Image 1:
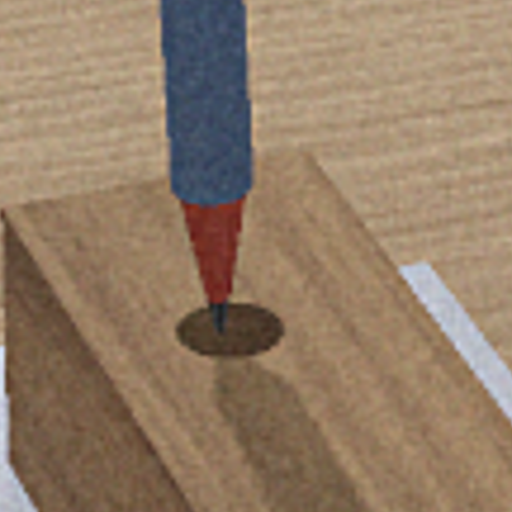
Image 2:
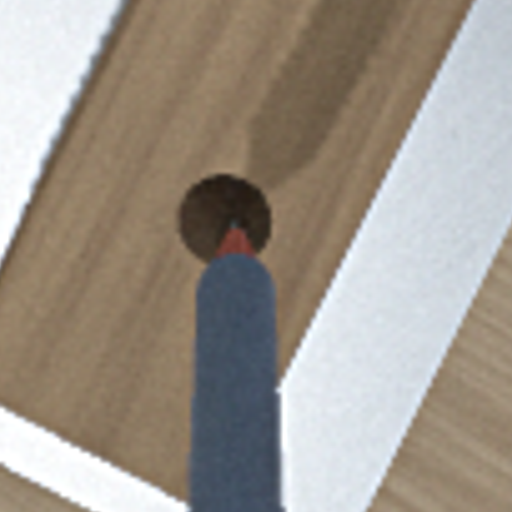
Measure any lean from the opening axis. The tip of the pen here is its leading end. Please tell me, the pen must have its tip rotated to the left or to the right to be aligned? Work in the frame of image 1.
To the left.
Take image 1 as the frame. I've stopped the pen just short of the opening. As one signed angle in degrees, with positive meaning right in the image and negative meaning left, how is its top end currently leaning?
-2.3°
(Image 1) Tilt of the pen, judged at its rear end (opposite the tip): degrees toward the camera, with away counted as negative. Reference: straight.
2.1°
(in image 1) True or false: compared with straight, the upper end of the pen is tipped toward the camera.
True
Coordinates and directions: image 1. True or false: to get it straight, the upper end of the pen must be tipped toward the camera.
False
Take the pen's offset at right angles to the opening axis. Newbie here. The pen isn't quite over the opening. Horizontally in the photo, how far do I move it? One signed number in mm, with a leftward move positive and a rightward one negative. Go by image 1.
-0.9 mm
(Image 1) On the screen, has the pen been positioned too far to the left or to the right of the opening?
It has been positioned too far to the left.
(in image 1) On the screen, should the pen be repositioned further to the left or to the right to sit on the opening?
It should be repositioned further to the right.
